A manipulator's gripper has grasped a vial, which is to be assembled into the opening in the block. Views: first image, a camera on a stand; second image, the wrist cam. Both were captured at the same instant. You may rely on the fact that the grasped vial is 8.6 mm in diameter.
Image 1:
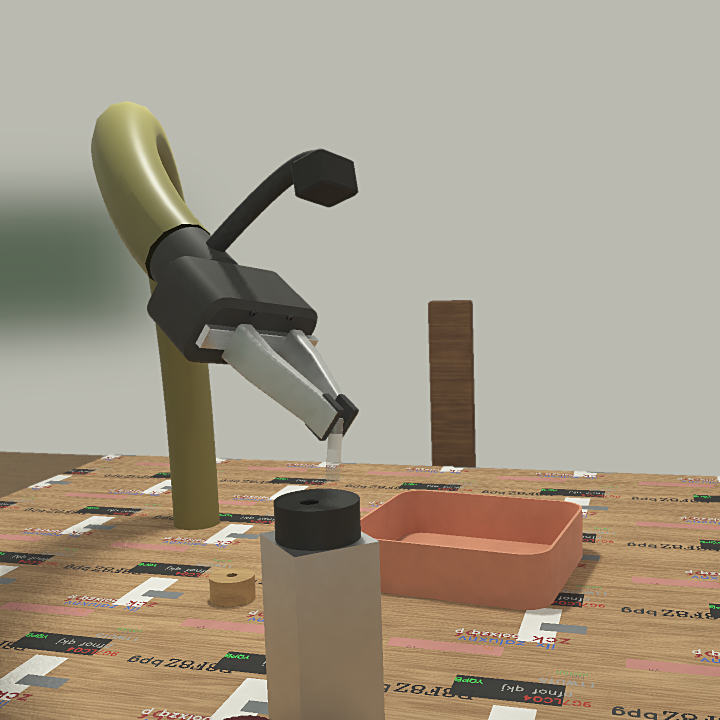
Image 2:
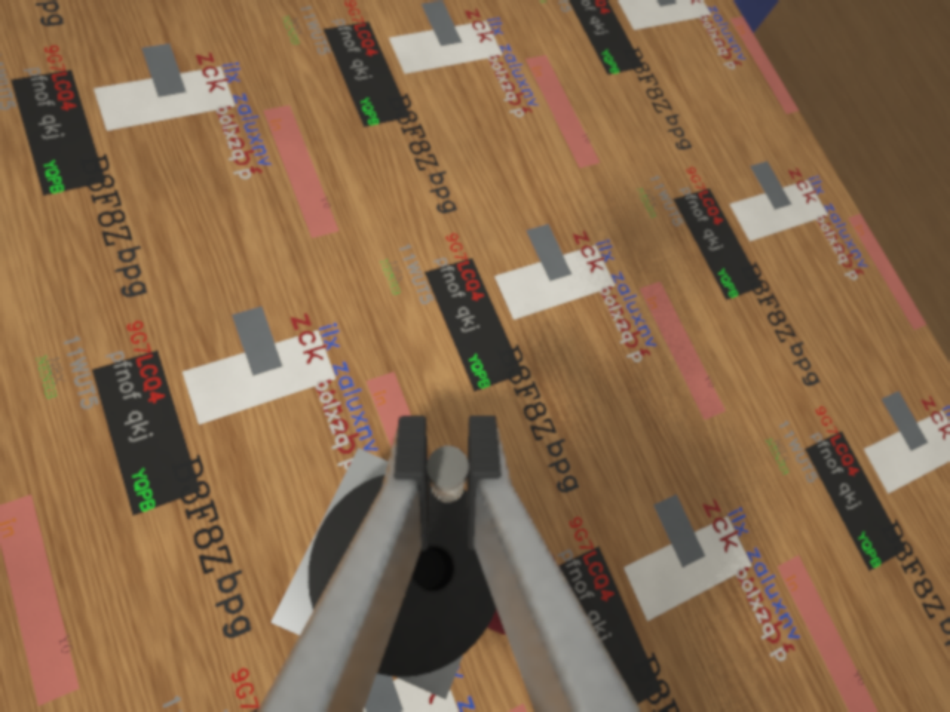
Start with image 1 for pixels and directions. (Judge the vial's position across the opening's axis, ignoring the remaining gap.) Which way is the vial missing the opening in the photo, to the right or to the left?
It's missing it to the right.
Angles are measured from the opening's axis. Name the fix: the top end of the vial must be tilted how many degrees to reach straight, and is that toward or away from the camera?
7.3 degrees toward the camera
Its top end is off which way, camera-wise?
Away from the camera.
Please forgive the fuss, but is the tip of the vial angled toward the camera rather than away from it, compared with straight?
Yes
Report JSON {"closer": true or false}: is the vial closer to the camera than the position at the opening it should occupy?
{"closer": true}
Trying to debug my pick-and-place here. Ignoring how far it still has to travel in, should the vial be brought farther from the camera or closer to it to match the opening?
Farther
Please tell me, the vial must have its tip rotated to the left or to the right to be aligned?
To the right.
